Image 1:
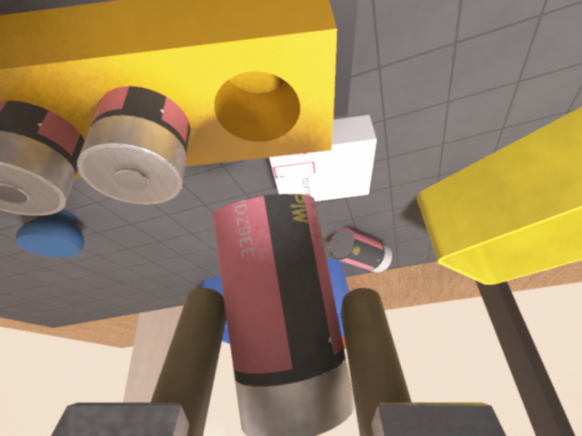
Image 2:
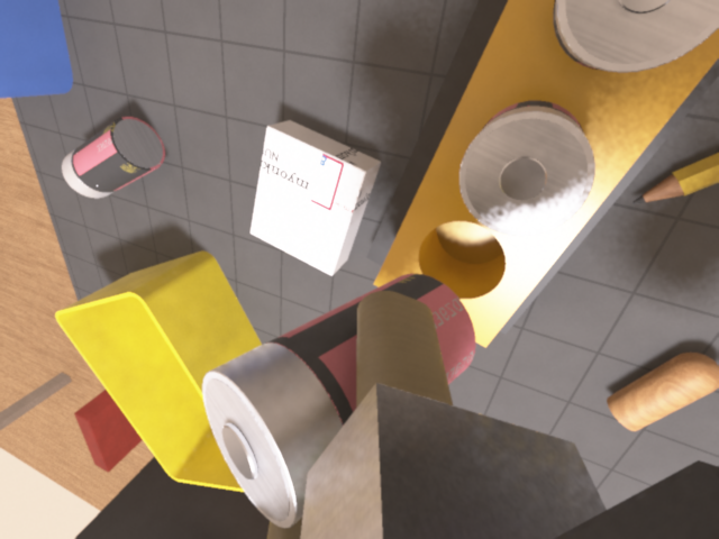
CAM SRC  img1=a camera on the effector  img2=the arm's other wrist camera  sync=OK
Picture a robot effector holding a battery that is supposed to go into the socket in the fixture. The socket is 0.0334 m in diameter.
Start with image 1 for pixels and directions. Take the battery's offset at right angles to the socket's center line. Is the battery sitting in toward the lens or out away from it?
out
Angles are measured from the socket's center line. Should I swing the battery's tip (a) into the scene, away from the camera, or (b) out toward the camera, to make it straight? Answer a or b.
a
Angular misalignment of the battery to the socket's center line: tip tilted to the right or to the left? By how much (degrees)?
left, 8 degrees
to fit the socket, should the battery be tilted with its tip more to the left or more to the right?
right
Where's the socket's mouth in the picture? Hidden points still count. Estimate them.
x=257, y=110
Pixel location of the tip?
x=264, y=208
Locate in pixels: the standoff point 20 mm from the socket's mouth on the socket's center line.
x=258, y=148
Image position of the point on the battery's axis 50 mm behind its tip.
x=291, y=371
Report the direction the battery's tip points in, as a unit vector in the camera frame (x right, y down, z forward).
[-0.17, -0.97, 0.18]
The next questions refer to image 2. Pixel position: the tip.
x=425, y=325
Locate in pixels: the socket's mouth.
x=460, y=262
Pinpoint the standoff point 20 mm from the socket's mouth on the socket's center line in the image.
x=450, y=287
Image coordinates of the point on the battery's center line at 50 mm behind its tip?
x=288, y=418
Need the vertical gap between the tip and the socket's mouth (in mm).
44.2 mm
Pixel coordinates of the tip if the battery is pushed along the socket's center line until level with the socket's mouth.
x=453, y=262
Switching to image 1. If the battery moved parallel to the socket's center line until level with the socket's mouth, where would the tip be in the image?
x=262, y=114
